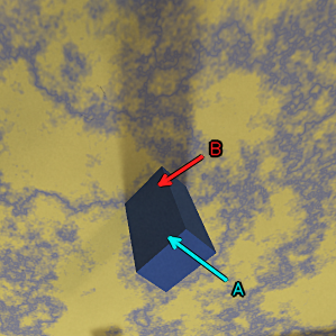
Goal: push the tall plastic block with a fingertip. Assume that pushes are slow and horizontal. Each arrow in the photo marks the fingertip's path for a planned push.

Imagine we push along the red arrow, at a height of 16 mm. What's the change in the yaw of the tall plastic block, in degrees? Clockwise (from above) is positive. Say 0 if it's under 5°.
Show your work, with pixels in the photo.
The push goes from [201, 157] to [160, 184].
In the photo, it goes mostly left.
The center of mass is at [163, 224]. Projected to the push's height, it's at [158, 206].
The push's line passes above the center of mass.
Pushing left, above the center of mass, turns it counterclockwise.
Answer: -37
